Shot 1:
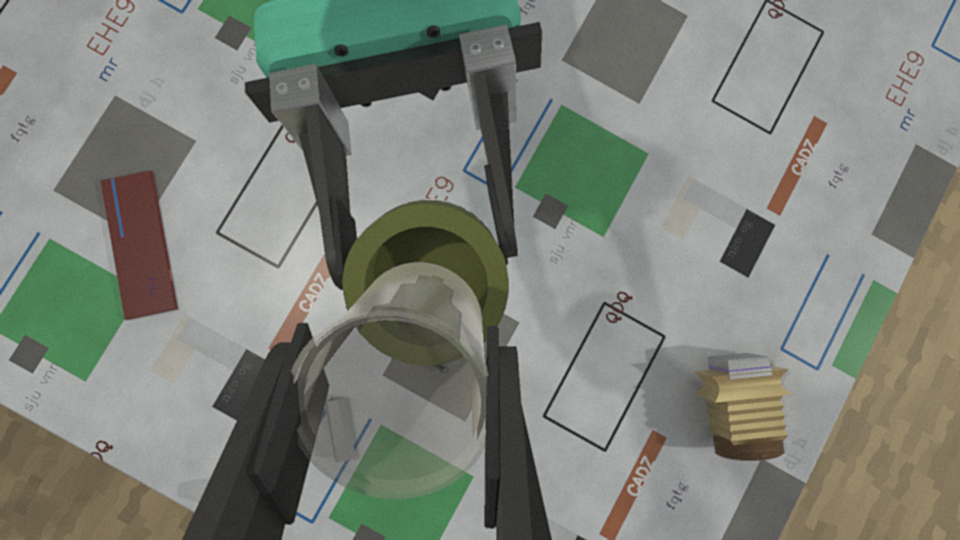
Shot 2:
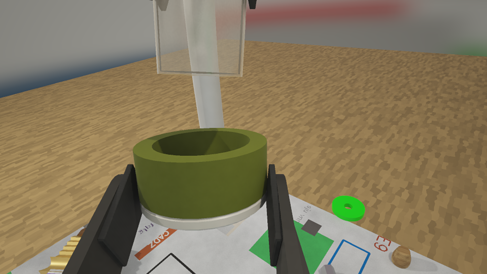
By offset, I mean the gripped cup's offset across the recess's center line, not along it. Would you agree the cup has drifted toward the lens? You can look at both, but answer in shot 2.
No

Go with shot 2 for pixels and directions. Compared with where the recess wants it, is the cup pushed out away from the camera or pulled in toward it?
Pushed out

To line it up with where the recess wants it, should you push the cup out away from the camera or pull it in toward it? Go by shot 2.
Pull in

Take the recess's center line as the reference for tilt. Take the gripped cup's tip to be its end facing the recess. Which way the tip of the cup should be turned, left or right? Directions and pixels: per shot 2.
It should be turned to the right.

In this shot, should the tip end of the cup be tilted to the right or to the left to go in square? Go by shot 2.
It should be tilted to the right.

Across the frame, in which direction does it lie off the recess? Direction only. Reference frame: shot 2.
right

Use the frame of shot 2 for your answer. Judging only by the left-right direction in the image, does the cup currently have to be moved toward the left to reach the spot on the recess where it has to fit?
Yes

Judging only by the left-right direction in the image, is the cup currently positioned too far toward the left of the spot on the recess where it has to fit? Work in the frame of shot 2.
No
